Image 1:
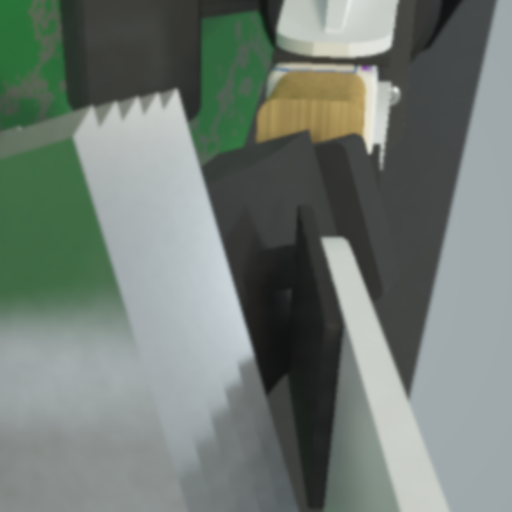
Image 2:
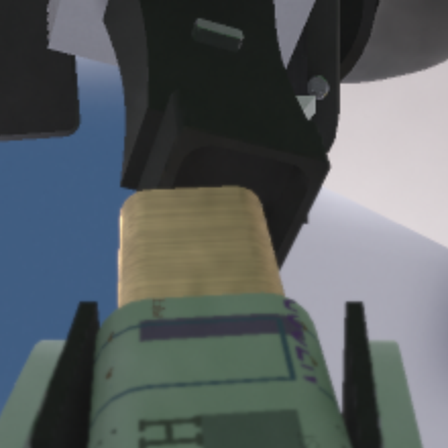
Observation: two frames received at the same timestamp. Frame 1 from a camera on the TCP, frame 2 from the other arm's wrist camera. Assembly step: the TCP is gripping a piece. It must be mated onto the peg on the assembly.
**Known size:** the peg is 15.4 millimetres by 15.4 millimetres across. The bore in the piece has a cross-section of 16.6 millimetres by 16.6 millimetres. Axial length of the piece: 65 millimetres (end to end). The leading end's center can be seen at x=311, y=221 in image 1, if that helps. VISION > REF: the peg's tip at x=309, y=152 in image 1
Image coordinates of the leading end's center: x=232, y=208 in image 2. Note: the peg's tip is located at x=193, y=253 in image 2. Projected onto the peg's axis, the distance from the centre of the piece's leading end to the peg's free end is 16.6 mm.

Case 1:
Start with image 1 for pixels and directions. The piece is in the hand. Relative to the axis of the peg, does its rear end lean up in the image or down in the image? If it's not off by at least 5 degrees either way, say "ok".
ok

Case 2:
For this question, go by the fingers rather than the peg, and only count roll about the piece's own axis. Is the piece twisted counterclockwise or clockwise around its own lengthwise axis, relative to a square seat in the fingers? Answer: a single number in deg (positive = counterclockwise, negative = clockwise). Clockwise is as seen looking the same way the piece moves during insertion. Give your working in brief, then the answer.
Across its leading end, its midline runs from x=291, y=148 to x=330, y=293
Square in the fingers, that would run from x=314, y=146 to x=308, y=293
So it's rolled about 18° counterclockwise
Answer: 18

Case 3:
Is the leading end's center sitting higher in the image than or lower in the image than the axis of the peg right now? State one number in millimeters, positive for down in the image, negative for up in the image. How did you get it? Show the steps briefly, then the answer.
Leading end at x=311, y=221, peg at x=309, y=152
Gap along the axis ≈ 16.6 mm
Pushed straight on, it lands at x=318, y=188
Its miss has a component of 36.1 px down in the image
Scale that way ≈ 6.58 px/mm
Offset = 36.1 / 6.58 = 5.5 mm
Answer: 5.5

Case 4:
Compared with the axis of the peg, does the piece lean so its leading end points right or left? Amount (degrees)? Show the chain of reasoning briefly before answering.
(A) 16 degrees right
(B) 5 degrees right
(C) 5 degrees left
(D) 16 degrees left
Leading end at x=311, y=221
50 mm back along its center line: x=117, y=347
If it were straight, that would be at x=272, y=400
The difference has a component of 159.6 px left
At about 11.79 px/mm, that's 159.6 / 11.79 = 13.5 mm
Its rear end leans asin(13.5 / 50) = 16° that way, so its leading end points right
Answer: A

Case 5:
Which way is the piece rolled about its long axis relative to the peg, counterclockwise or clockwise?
Counterclockwise

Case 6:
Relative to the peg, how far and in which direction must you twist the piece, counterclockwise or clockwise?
Twist it 20° clockwise.

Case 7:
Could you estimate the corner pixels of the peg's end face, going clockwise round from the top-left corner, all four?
x=258, y=97, x=366, y=102, x=358, y=205, x=255, y=199

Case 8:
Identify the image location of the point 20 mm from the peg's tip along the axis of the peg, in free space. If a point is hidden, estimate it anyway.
x=298, y=187

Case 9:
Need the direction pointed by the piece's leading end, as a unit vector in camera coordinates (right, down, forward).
[0.44, -0.25, 0.86]

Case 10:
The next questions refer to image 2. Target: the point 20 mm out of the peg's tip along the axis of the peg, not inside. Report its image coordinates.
x=186, y=188

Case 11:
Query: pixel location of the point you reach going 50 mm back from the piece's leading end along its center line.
x=189, y=12

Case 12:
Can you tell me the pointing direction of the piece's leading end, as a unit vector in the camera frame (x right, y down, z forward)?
[0.17, 0.72, -0.67]

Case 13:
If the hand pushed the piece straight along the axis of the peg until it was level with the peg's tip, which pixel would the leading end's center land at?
x=243, y=265
